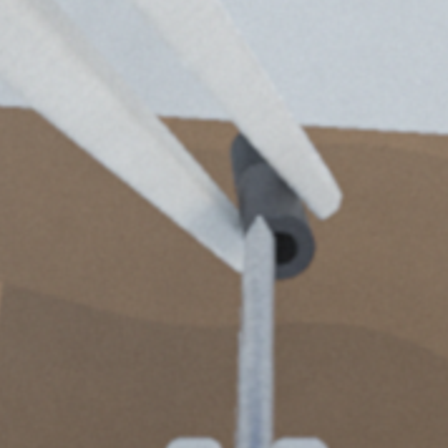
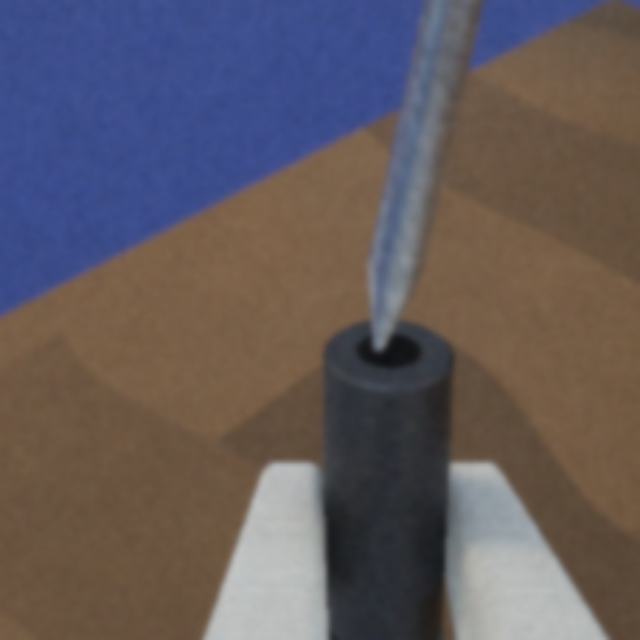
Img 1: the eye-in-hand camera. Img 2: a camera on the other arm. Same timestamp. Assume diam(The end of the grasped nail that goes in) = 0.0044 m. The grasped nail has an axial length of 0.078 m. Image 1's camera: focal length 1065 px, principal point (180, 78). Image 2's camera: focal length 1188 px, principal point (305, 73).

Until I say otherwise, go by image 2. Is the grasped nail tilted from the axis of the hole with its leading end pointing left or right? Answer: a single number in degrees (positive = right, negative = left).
-10
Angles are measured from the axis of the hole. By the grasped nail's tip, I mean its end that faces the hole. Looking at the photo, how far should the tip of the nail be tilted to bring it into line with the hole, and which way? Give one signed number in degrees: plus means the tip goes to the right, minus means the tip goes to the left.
10°
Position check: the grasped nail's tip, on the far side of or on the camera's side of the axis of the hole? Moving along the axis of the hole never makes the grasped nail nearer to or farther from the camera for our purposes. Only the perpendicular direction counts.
Camera's side
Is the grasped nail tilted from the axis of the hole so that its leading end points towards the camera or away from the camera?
Towards
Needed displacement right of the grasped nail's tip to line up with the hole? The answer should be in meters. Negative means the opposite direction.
0.001
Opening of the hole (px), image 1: (280, 248)
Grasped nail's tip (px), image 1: (259, 218)
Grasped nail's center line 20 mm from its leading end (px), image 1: (257, 293)
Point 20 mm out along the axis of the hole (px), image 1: (293, 301)
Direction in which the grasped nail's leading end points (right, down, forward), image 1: [0.08, -0.40, 0.91]
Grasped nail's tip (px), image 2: (378, 348)
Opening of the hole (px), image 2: (388, 350)
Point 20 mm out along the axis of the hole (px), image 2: (393, 137)
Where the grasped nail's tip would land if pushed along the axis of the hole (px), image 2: (377, 402)
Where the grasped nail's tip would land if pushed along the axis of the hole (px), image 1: (257, 207)
